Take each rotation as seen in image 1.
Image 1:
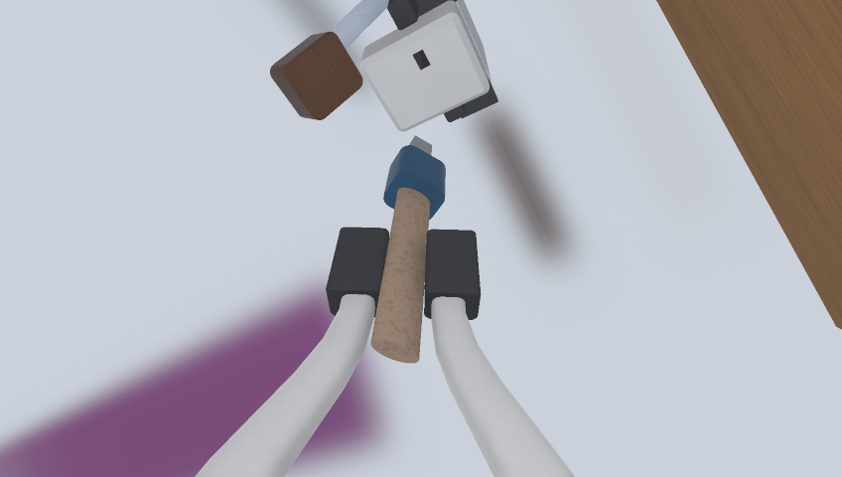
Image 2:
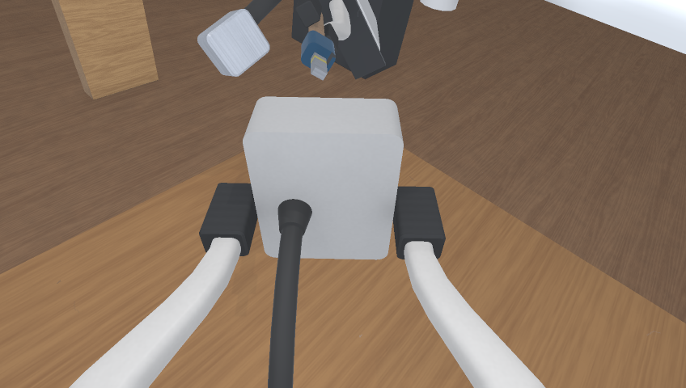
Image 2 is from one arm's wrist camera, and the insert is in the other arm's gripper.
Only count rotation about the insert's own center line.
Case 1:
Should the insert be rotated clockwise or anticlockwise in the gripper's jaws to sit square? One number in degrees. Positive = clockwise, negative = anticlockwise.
-30.3
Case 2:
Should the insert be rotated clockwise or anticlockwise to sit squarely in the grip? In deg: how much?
Anticlockwise, 30.3°
